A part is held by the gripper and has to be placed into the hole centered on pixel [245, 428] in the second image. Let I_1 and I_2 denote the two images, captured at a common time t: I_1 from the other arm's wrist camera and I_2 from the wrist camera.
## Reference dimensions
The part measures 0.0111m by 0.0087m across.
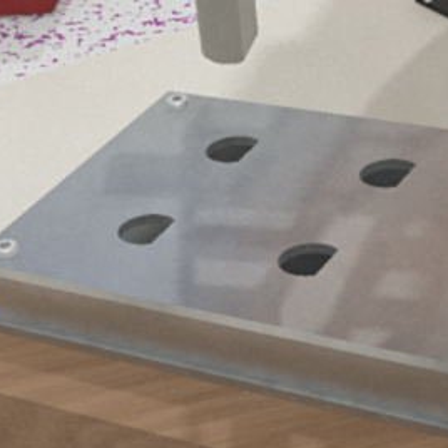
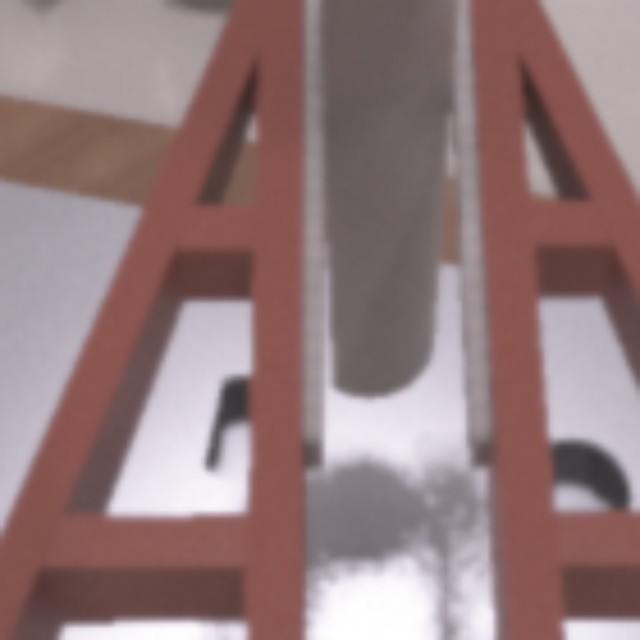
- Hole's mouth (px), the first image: (309, 259)
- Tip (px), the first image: (234, 50)
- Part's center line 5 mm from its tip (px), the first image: (230, 23)
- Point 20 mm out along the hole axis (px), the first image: (302, 159)
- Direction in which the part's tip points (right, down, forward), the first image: [0.17, 0.73, 0.66]
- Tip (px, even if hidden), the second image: (369, 341)
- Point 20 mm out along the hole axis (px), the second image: (236, 366)
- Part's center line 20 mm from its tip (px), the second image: (369, 228)
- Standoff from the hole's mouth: 38 mm
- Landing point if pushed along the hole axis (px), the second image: (362, 465)
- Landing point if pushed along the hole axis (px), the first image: (251, 244)
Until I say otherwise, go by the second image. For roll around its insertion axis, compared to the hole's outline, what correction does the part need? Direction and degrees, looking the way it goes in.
Clockwise 12°
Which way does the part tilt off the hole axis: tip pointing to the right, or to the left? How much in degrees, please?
1° right
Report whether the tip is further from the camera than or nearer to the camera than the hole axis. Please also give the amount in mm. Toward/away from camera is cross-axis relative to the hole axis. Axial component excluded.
4 mm nearer
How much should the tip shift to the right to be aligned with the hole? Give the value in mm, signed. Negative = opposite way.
-12
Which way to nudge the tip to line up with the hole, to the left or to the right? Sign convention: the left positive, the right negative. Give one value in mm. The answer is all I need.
12
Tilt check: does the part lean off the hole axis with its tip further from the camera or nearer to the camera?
Nearer
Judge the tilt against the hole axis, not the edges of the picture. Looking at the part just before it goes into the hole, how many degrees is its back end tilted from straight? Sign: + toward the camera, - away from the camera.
-6°
